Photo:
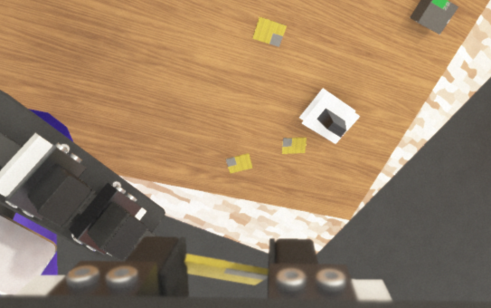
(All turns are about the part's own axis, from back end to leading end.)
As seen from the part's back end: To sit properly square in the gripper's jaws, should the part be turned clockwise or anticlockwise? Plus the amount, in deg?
Anticlockwise, 8°

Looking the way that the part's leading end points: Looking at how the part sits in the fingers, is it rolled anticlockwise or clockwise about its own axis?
Clockwise
